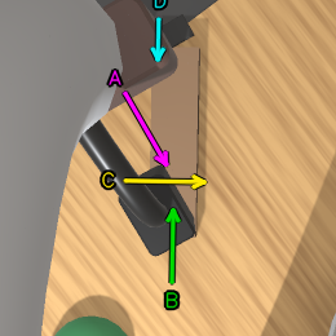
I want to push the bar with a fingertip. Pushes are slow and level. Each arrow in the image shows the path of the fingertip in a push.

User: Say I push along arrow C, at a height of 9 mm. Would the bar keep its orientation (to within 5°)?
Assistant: No.
